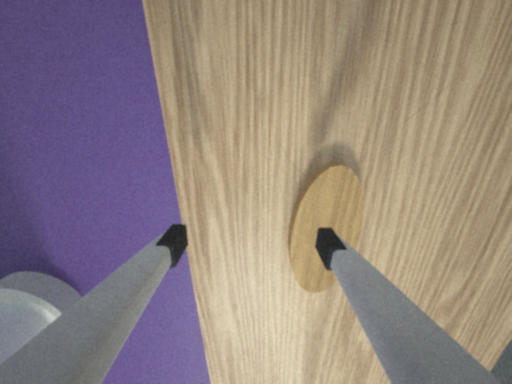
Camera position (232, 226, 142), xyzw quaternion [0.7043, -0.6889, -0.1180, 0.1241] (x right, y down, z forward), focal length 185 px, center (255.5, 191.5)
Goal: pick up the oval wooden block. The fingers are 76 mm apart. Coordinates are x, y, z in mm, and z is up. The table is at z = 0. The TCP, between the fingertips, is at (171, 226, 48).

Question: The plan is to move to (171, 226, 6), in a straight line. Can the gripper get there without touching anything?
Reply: No.
